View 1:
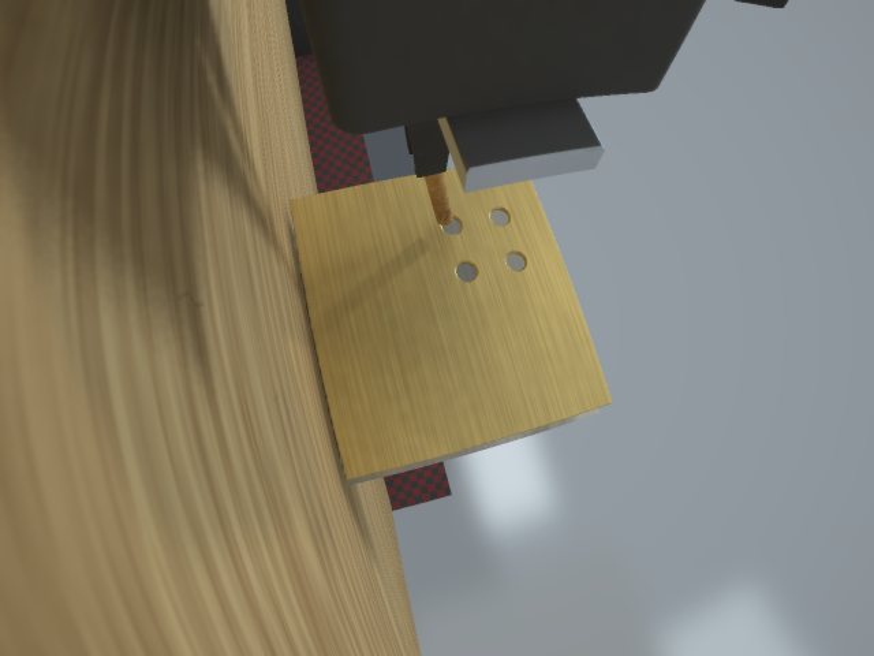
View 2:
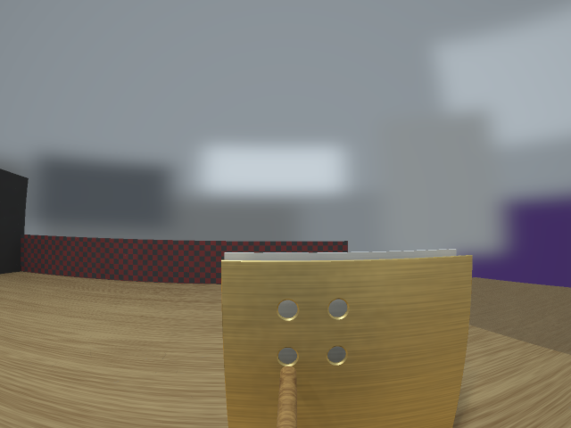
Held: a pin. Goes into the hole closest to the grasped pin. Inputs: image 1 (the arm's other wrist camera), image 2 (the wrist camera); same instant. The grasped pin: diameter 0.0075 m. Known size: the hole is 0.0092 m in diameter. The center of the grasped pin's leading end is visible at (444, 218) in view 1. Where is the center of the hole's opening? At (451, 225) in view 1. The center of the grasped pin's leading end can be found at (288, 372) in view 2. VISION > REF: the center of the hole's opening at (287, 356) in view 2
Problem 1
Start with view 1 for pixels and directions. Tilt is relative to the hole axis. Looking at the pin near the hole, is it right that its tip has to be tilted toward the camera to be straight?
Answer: Yes
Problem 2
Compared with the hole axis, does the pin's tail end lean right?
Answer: no
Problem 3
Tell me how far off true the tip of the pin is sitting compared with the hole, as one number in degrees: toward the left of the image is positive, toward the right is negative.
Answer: -12°
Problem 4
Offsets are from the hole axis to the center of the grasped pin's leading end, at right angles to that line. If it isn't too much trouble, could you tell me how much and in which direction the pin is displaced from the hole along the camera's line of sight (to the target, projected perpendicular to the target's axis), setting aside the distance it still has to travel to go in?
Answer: 2 mm toward the camera
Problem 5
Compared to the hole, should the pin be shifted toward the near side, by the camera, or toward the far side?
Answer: Toward the far side, 2 mm.
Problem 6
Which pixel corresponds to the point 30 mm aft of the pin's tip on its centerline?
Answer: (436, 182)
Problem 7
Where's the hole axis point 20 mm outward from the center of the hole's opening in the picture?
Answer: (457, 202)
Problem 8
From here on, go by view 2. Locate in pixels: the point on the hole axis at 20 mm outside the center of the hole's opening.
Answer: (288, 373)
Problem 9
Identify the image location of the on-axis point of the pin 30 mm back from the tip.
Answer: (287, 417)
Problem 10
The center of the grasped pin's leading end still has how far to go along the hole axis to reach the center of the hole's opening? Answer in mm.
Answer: 9 mm
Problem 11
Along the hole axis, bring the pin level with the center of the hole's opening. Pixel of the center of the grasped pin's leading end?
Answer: (288, 365)
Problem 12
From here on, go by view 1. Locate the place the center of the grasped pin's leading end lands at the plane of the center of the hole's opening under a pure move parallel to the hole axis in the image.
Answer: (442, 227)
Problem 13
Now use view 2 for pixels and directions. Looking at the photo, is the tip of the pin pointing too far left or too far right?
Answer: It's pointing too far right.
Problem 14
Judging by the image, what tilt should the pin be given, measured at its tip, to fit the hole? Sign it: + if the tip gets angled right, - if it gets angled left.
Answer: -2°
